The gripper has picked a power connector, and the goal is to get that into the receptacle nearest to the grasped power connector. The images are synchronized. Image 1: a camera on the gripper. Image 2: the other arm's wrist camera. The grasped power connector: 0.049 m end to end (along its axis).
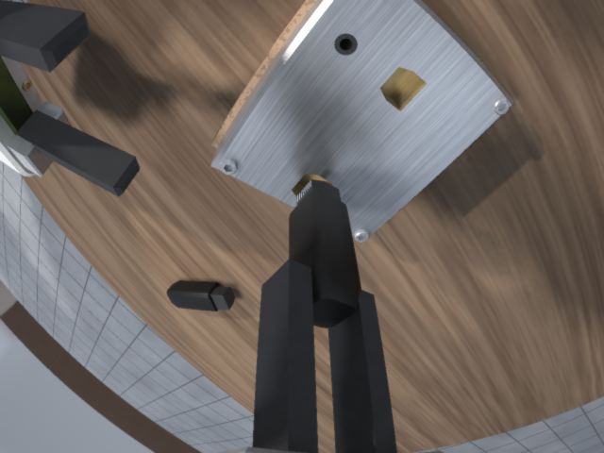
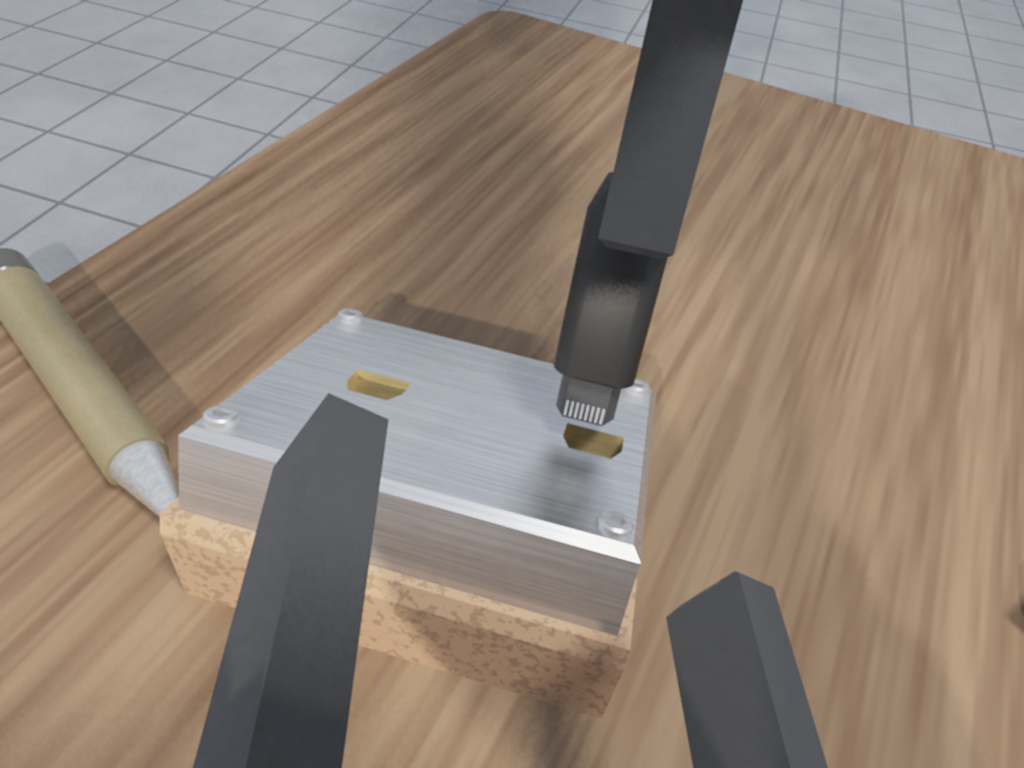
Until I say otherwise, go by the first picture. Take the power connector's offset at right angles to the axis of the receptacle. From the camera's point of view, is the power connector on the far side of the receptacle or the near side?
The near side

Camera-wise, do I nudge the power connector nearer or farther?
farther

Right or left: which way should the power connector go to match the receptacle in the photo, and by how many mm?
Left, 2 mm
